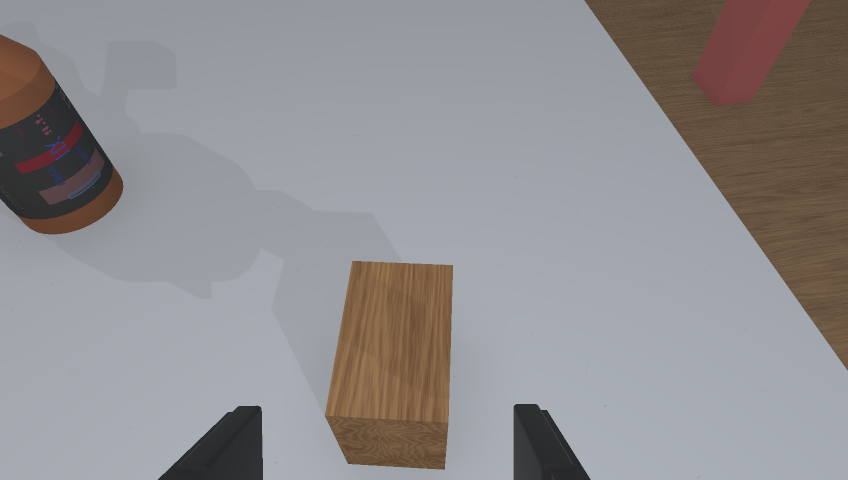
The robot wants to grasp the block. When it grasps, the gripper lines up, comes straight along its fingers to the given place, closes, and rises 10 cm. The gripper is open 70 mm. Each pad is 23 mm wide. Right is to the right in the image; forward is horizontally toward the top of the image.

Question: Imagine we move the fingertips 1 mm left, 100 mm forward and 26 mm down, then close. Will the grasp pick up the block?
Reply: No
